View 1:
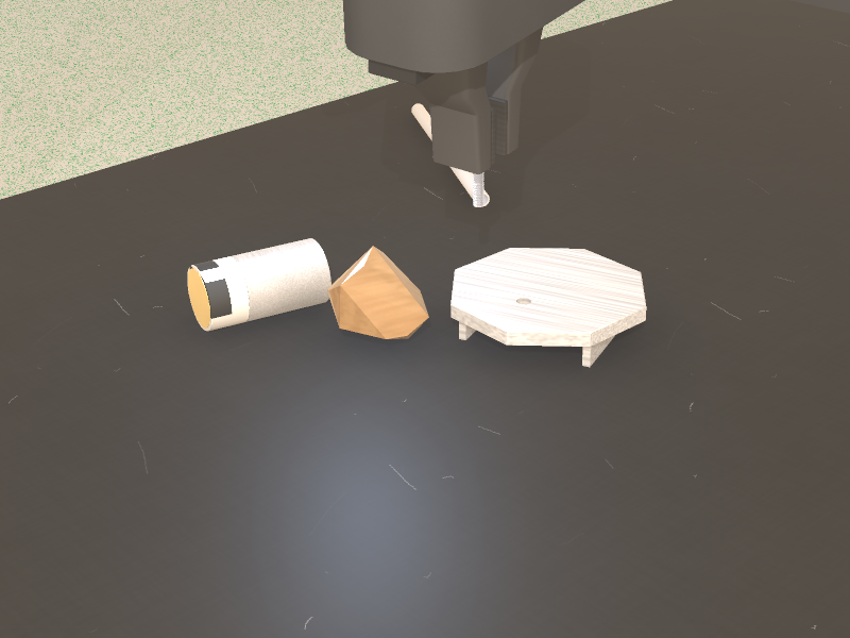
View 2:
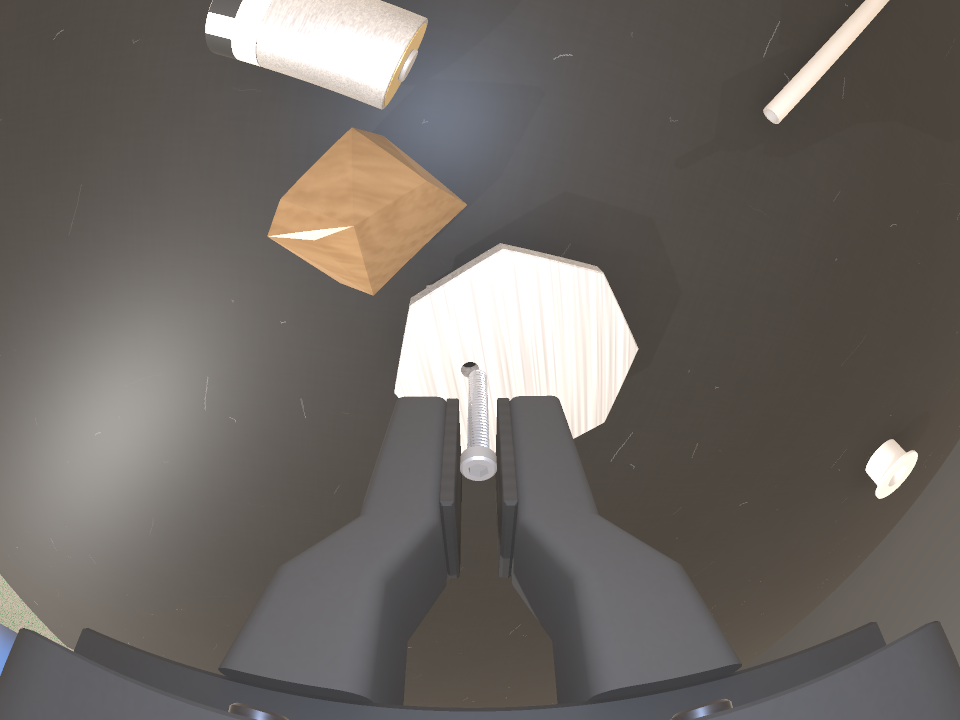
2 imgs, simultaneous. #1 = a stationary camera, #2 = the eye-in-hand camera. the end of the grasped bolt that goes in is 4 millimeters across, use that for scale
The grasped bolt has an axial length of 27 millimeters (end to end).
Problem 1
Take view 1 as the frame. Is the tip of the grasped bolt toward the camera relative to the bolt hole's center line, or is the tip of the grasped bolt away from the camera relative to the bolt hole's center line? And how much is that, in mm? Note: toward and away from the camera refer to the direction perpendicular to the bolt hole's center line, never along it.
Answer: away, 10.0 mm

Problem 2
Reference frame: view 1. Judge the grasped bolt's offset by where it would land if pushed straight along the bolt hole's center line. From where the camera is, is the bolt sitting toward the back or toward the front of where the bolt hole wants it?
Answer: back

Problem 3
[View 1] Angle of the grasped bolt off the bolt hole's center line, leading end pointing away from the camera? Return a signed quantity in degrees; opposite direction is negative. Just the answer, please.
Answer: 6

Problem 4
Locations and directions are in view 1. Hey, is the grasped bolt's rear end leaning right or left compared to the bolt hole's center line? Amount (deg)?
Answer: 0°
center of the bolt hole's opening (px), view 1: [523, 301]
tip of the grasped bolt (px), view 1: [478, 205]
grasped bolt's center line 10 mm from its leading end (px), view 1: [478, 180]
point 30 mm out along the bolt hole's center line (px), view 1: [525, 227]
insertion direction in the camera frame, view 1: [0.02, 0.89, 0.46]
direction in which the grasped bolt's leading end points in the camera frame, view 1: [0.02, 0.84, 0.55]
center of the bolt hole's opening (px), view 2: [470, 369]
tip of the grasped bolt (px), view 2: [477, 376]
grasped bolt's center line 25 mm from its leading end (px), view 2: [478, 463]
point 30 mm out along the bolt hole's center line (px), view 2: [479, 434]
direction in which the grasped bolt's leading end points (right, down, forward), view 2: [-0.01, -0.56, 0.83]
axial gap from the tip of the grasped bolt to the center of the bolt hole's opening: 34.2 mm
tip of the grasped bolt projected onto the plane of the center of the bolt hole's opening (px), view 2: [467, 309]
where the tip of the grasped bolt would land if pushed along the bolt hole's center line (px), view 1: [478, 289]
